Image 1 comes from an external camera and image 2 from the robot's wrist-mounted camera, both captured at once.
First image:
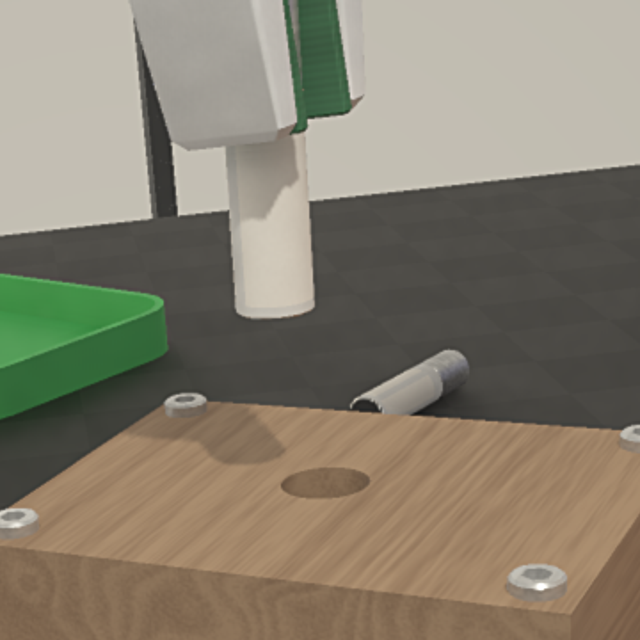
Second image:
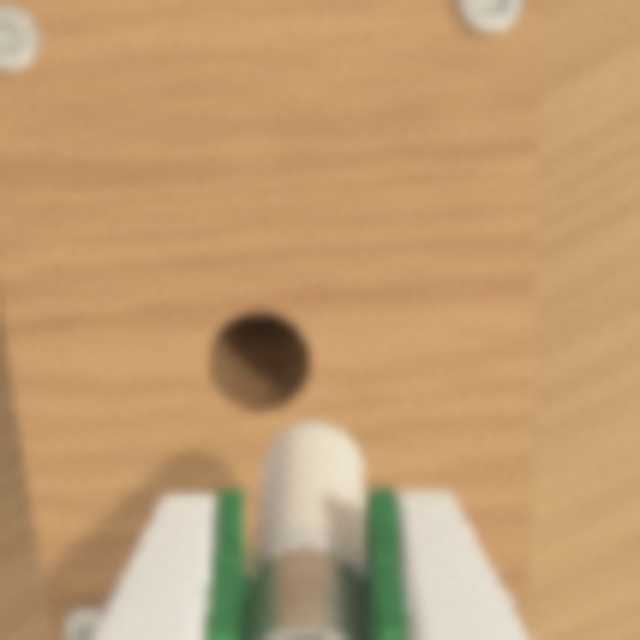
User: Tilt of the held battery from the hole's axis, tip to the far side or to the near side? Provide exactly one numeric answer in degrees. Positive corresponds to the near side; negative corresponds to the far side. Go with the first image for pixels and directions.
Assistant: 1

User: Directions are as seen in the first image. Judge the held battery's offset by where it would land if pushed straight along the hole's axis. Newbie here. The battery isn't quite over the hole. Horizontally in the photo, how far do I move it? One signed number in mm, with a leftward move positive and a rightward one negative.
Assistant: -5.2 mm

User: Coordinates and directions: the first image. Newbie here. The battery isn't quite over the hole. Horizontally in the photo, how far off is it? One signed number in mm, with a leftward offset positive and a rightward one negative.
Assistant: +5.2 mm

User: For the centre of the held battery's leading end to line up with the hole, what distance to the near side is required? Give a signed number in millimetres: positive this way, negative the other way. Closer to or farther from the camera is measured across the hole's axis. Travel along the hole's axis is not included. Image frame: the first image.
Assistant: -4.2

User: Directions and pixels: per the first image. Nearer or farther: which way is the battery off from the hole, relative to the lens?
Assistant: Nearer

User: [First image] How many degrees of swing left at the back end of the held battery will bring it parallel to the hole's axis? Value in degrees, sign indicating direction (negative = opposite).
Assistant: 1

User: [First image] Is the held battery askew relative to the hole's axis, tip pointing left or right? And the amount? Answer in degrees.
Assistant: left, 1°

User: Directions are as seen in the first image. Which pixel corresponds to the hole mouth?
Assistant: (325, 482)

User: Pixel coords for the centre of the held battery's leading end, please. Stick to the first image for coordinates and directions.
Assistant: (275, 310)

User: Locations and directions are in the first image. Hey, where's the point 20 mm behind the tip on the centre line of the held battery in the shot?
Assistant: (266, 161)

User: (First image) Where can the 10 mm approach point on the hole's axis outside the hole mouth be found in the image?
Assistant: (321, 415)

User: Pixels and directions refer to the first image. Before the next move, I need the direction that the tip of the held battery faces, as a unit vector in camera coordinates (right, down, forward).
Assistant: [0.08, 0.94, 0.32]

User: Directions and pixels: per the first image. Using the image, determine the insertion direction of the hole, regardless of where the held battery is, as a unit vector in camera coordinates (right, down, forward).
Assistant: [0.09, 0.94, 0.34]

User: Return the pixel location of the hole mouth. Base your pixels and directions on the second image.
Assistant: (259, 362)

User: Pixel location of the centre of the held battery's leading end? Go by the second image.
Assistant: (312, 469)

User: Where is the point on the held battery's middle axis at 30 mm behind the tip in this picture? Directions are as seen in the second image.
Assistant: (307, 604)

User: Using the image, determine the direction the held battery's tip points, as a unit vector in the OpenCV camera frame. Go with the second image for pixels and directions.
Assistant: [0.07, -0.47, 0.88]

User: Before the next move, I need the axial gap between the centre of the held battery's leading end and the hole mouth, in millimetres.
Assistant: 26.6 mm

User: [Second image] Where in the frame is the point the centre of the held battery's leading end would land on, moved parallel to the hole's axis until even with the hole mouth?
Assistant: (310, 383)

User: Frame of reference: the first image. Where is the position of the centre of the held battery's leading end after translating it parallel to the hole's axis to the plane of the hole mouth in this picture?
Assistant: (288, 495)

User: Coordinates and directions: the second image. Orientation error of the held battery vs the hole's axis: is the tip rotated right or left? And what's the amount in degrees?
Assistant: right, 1°

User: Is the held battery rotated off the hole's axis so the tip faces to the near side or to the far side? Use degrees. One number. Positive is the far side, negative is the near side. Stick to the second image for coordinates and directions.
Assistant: 0
